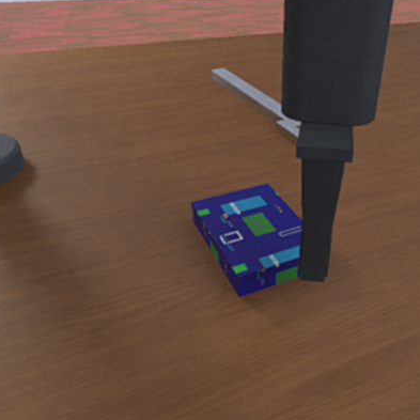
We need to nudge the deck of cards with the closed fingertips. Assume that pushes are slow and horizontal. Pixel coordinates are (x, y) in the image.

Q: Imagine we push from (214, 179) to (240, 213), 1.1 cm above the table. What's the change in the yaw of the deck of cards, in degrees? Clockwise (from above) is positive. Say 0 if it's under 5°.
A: 0
